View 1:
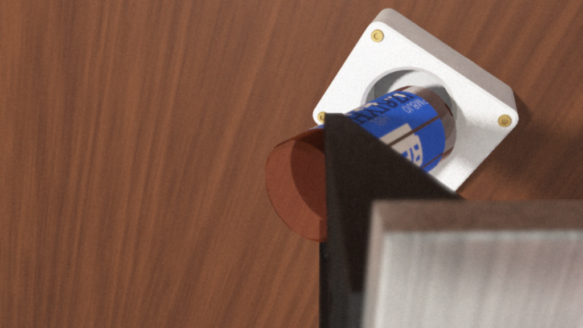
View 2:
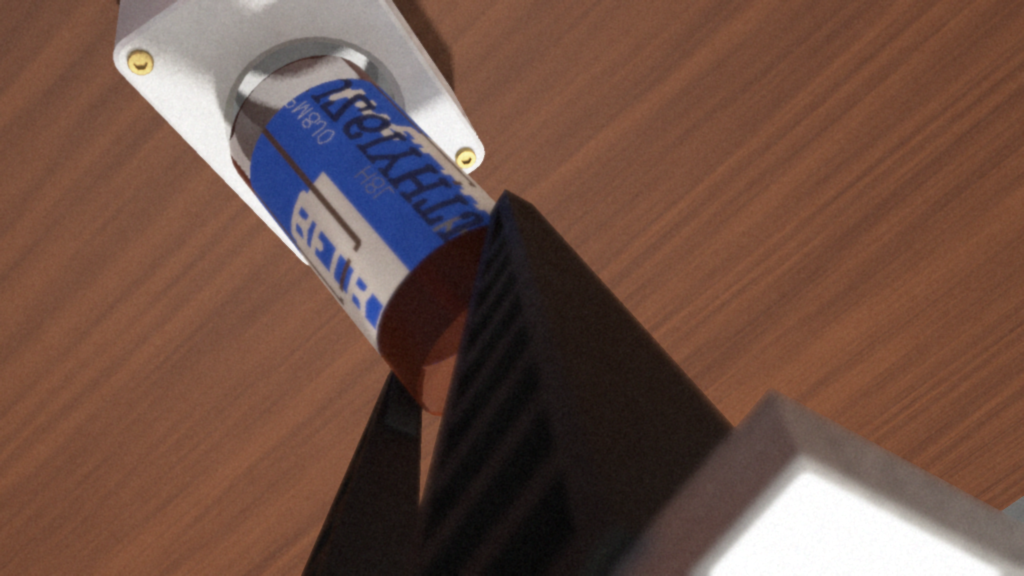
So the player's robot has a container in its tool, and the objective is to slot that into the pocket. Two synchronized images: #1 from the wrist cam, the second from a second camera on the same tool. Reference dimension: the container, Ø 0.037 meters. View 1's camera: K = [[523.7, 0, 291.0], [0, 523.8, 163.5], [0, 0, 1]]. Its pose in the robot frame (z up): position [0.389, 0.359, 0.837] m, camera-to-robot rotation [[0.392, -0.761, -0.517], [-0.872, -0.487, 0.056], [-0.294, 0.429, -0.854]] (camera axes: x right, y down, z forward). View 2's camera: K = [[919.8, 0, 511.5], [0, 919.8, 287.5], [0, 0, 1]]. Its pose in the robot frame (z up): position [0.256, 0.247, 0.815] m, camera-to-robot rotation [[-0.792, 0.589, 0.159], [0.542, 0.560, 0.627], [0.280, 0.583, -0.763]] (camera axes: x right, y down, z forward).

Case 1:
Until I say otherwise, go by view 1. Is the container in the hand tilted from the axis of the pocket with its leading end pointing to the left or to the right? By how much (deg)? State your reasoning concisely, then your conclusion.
Leading end at (418, 126)
50 mm back along its center line: (350, 165)
If it were straight, that would be at (406, 178)
The difference has a component of 57.5 px to the left
At about 2.79 px/mm, that's 57.5 / 2.79 = 20.6 mm
Its rear end leans asin(20.6 / 50) = 24° that way, so its leading end points to the right
Answer: 24° right
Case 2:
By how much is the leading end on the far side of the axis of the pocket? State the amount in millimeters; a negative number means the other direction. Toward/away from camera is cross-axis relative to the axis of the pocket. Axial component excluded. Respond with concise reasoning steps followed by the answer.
View 1: leading end at (418, 126), pocket at (406, 113)
View 2: leading end at (301, 122), pocket at (317, 123)
Let g be the gap along the axis, d the offset away from view 1's camera, and s the offset to the right in view 1
s ≈ 6.3 mm
In view 1 it looks 4.0 mm out along the axis: 0.36 g + 0.93 d - 0.03 s = 4.0
In view 2 it looks -0.9 mm out along the axis: 0.45 g - 0.62 d - 0.64 s = -0.9
Solving: g = 8.6 mm, d = 1.2 mm
Answer: 1.2
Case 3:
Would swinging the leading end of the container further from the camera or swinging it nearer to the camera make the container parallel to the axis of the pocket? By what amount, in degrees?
4° further
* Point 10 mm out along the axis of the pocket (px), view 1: (404, 121)
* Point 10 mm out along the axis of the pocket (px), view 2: (322, 142)
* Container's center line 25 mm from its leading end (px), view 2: (358, 186)
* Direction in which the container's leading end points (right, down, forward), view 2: [-0.60, -0.64, 0.48]
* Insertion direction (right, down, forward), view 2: [-0.28, -0.58, 0.76]
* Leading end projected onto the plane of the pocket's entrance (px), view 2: (297, 106)
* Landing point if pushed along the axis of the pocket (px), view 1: (420, 119)
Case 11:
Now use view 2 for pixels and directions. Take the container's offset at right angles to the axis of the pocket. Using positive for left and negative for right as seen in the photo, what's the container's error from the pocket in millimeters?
+3.6 mm
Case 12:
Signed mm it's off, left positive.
3.6 mm
